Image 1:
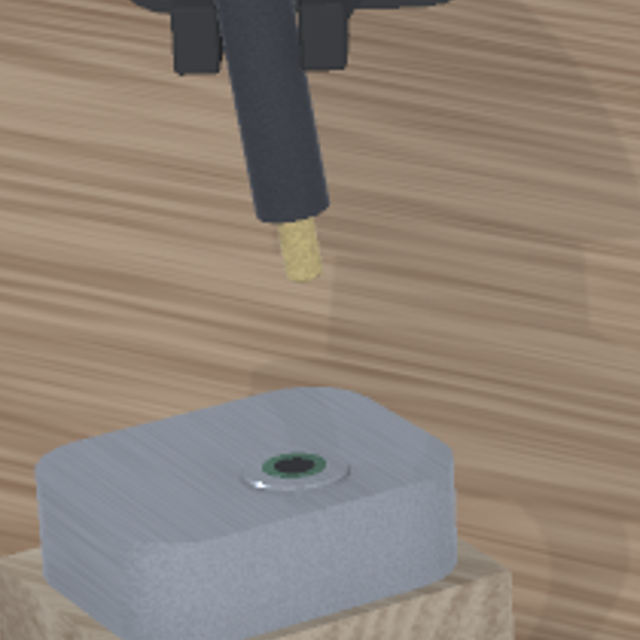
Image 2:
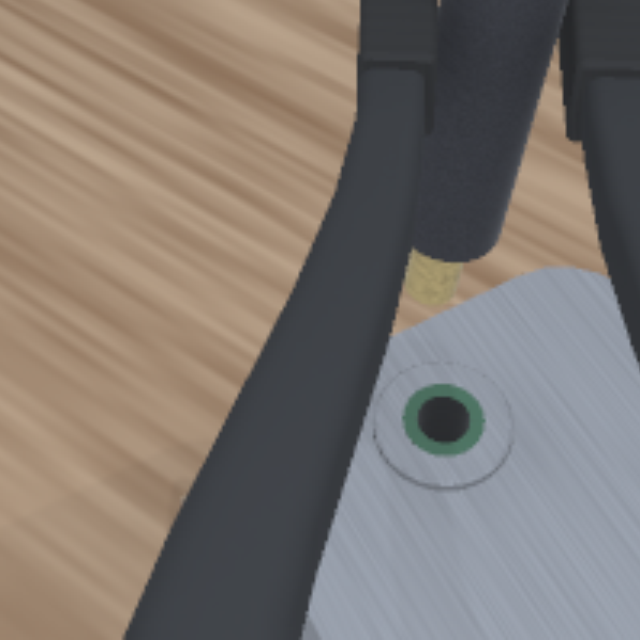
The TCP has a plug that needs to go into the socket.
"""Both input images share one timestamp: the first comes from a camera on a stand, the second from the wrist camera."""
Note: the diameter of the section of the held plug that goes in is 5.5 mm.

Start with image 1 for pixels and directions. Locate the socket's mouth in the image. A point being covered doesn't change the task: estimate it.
[294, 465]

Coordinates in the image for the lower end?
[305, 278]

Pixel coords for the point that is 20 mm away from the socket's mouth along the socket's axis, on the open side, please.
[287, 340]

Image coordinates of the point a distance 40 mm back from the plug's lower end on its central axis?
[258, 22]

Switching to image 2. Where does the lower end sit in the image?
[429, 289]

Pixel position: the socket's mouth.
[443, 419]

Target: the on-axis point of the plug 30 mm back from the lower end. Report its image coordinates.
[481, 82]

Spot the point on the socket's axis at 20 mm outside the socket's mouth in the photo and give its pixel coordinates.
[452, 313]

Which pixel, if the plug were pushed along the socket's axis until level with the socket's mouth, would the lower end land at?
[418, 444]

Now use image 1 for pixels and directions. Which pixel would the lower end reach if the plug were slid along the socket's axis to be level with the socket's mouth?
[315, 456]

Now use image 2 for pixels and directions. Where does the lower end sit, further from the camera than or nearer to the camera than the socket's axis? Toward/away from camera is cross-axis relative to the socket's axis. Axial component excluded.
Nearer

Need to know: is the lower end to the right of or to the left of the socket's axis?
Left

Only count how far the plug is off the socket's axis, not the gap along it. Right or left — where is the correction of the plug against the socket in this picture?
Right

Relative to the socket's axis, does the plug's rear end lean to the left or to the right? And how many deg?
Right, 7°

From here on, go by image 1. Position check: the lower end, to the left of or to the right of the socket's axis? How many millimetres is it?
Right, 3.2 mm

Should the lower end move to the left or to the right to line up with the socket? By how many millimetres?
Left, 3.2 mm

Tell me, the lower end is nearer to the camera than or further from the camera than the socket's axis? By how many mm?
Further, 3.2 mm

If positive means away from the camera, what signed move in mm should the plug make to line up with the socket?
-3.2 mm
